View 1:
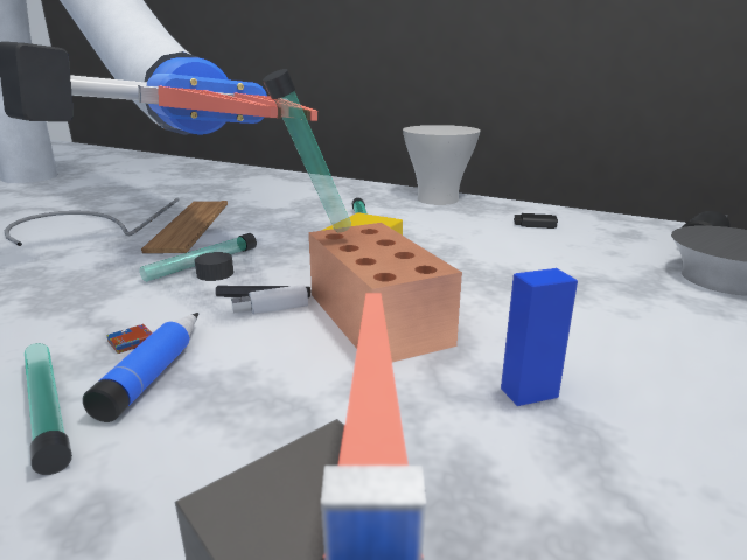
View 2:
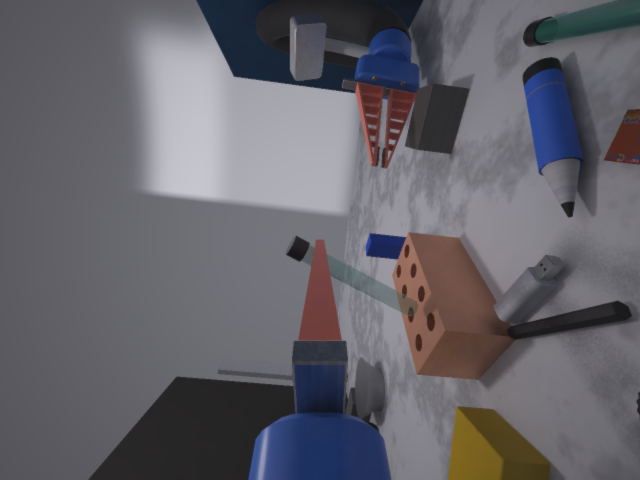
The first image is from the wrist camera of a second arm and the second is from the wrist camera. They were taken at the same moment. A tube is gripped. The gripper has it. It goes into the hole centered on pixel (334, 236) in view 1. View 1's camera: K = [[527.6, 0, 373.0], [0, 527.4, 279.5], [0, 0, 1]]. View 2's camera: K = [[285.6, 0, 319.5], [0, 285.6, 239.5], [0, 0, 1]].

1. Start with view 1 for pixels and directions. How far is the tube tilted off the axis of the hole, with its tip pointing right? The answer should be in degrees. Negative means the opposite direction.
20
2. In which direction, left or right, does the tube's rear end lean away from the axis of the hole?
Left
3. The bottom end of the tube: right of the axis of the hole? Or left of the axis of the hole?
Right
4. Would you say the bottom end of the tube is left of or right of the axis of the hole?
Right
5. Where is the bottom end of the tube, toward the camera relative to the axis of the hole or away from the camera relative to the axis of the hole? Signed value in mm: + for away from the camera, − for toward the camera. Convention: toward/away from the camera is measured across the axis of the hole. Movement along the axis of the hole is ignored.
-10.1
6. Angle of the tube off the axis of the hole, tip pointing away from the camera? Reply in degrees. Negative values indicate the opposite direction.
14
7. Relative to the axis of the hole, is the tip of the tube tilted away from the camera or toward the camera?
Away
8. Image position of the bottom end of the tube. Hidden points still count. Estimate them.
[343, 227]
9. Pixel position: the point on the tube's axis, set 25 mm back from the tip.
[328, 194]
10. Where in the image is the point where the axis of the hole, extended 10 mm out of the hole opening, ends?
[334, 221]
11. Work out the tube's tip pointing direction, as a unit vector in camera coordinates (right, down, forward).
[0.33, 0.74, 0.58]
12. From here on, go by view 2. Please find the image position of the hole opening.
[430, 321]
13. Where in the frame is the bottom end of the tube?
[412, 308]
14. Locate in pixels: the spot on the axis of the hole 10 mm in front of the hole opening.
[416, 320]
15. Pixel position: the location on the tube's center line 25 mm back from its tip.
[384, 294]
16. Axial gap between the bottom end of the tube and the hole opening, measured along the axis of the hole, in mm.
9.2 mm
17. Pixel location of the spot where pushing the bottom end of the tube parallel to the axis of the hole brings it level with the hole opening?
[425, 310]
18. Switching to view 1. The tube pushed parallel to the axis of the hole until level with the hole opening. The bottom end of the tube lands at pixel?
[343, 241]
